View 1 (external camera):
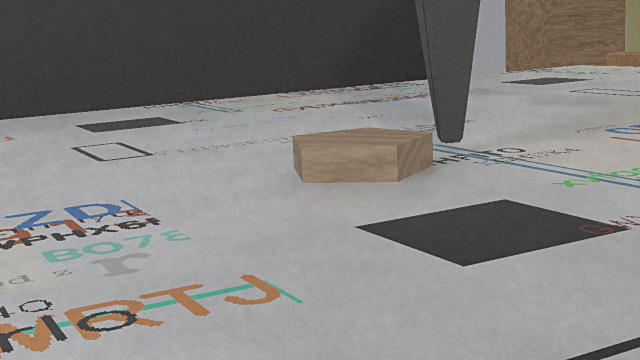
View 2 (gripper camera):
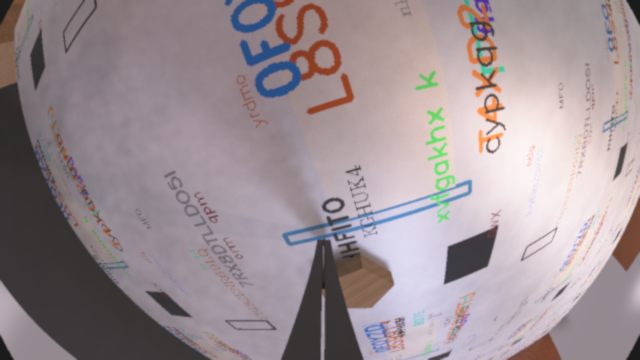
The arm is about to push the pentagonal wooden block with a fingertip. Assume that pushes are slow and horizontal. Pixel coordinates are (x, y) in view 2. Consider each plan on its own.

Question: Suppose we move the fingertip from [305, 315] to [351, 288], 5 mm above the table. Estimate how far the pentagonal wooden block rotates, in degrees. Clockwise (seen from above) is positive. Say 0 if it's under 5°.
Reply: 0

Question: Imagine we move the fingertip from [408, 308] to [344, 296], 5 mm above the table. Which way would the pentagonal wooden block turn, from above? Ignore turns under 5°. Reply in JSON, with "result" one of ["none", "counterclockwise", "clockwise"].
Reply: {"result": "clockwise"}

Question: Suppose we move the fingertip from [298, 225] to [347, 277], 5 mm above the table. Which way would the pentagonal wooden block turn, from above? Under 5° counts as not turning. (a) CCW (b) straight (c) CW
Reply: b

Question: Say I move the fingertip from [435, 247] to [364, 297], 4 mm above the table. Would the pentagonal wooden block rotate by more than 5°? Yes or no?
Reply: Yes

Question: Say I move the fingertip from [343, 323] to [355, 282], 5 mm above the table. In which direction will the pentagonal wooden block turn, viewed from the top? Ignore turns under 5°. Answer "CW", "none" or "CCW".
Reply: none
